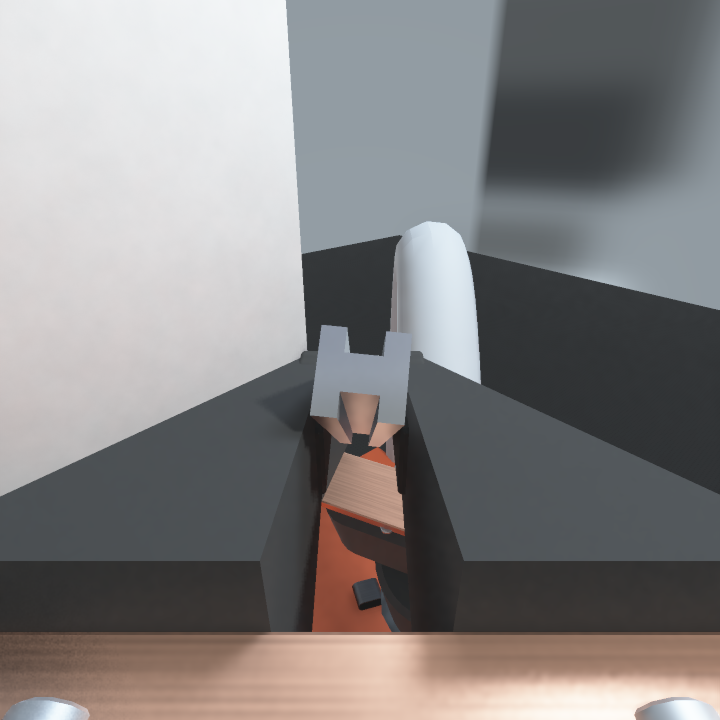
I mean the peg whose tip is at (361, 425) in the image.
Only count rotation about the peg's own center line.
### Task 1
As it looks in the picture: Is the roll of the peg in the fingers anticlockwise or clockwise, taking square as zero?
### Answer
clockwise
